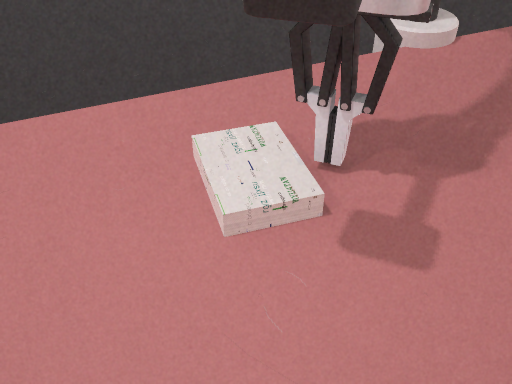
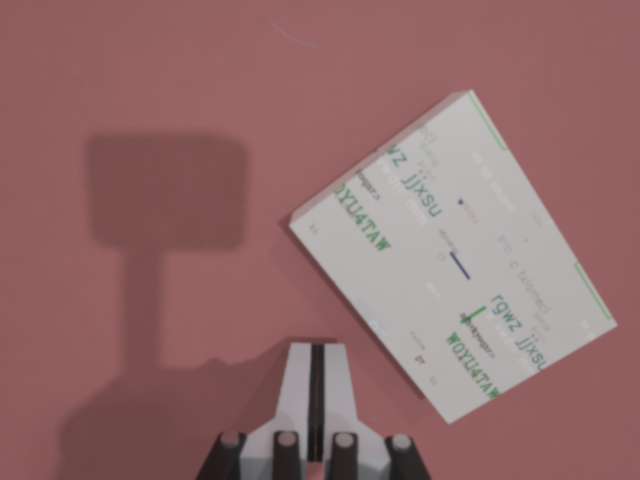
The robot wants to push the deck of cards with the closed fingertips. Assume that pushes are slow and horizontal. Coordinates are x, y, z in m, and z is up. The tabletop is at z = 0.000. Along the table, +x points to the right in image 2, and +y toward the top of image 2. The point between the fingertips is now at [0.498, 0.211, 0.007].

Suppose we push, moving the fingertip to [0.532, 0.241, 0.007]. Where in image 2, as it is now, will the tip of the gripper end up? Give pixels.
[412, 288]

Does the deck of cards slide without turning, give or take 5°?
Yes.

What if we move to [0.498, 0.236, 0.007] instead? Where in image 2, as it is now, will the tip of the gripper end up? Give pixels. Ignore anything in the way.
[317, 300]
